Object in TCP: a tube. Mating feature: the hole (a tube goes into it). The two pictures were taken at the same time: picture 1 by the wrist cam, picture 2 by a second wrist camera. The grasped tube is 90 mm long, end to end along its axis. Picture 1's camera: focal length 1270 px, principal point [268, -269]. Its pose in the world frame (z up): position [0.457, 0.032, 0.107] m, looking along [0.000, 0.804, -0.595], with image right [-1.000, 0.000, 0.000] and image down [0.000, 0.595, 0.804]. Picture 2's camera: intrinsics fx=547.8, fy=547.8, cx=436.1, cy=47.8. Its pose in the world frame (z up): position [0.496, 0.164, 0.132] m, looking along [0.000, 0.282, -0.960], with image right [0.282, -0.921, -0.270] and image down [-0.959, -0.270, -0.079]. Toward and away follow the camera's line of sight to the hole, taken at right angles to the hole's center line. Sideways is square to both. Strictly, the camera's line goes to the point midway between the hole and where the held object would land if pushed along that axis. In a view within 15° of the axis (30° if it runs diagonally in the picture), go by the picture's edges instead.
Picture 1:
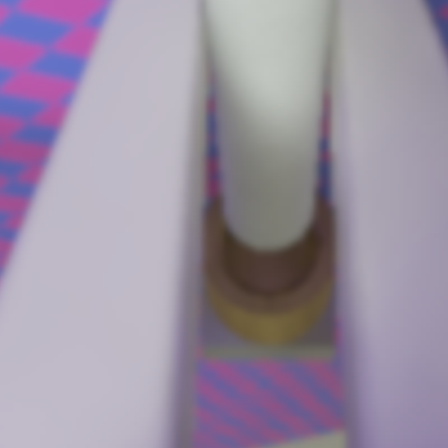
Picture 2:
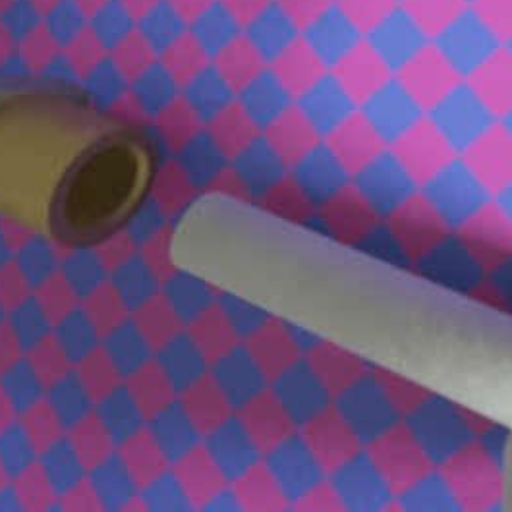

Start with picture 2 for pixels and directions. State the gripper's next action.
It's lined up and straight, so push it straight in.
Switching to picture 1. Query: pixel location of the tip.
[268, 202]
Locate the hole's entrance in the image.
[268, 240]
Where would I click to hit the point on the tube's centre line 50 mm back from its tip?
[268, 66]
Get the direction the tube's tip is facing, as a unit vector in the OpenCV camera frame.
[0.00, 0.60, 0.80]
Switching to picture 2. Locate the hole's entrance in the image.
[109, 187]
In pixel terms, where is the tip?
[200, 228]
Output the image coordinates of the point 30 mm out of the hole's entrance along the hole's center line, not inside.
[250, 251]
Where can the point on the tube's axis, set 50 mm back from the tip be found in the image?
[487, 358]
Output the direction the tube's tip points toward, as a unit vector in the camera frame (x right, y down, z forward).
[-0.92, -0.27, 0.28]
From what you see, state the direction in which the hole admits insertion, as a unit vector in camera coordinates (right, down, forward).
[-0.92, -0.27, 0.28]
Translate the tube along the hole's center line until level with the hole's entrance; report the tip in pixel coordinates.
[108, 187]
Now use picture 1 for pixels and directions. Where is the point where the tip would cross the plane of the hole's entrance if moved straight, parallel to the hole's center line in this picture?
[268, 241]
